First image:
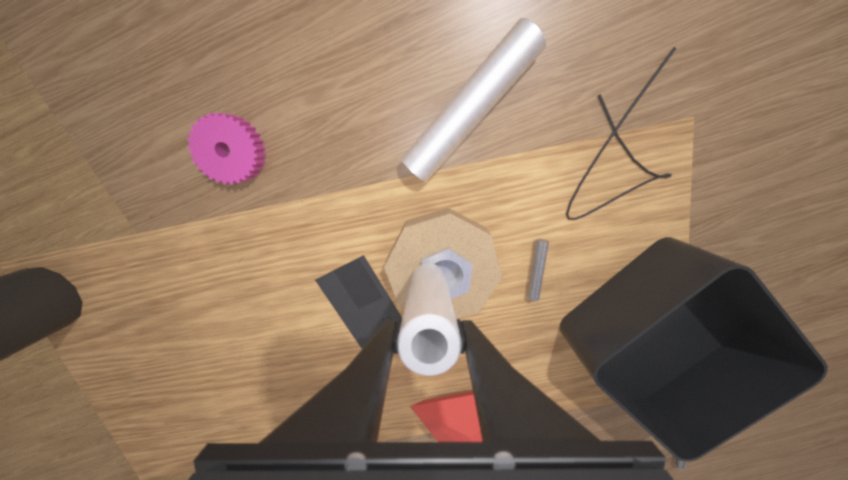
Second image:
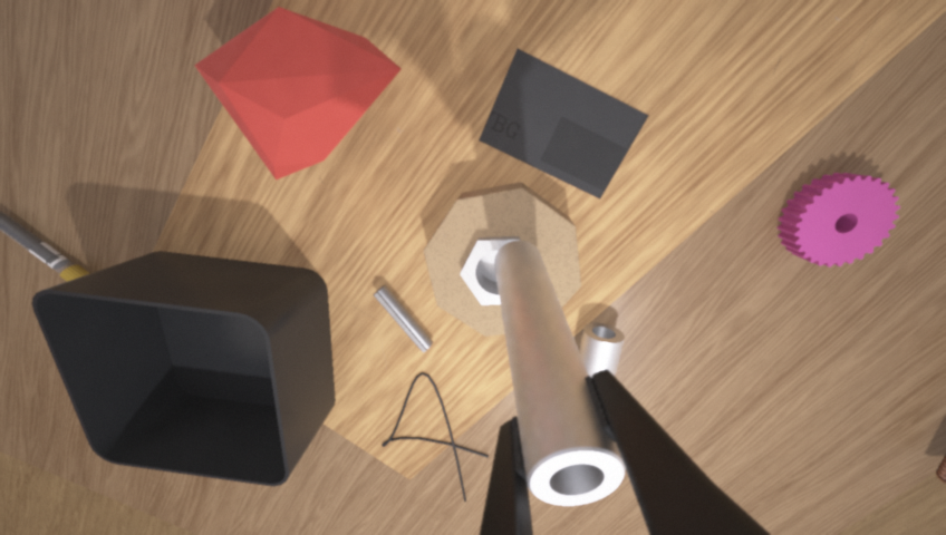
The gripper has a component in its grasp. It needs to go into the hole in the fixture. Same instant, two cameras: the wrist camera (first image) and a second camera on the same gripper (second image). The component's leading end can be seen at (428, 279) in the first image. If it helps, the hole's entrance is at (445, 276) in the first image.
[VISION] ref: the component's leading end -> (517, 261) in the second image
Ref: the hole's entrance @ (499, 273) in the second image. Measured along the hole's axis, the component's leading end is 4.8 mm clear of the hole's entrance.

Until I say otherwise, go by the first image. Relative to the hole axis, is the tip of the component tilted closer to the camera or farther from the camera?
farther

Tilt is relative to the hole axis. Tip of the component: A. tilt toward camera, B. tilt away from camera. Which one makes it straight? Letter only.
A

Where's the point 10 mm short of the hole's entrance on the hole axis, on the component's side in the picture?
(446, 281)

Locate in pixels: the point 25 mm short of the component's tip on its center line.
(428, 287)

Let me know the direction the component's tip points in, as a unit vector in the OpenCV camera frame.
[-0.01, -0.13, 0.99]

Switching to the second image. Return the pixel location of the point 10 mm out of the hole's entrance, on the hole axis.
(498, 279)

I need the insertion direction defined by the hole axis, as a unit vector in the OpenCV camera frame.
[0.08, -0.37, 0.92]

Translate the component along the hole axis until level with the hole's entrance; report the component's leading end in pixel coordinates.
(517, 259)

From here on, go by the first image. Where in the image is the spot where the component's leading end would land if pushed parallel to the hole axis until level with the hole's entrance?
(428, 277)

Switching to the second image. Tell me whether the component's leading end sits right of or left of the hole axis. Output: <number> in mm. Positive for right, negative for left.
10.7
